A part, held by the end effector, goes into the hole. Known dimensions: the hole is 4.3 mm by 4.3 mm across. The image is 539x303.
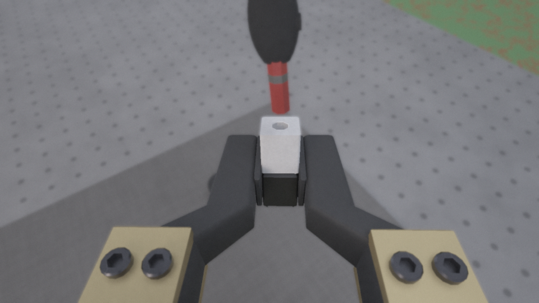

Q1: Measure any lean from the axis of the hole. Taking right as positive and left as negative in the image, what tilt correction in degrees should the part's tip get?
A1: -4°

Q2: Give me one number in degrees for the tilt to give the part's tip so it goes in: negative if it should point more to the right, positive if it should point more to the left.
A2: +4°

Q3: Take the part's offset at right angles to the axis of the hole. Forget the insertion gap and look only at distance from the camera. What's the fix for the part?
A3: Move it away from the camera.

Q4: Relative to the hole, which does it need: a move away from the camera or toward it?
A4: away

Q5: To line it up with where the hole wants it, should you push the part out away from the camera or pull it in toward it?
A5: Push out

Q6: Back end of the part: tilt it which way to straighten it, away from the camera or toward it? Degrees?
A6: Away from the camera, 7°
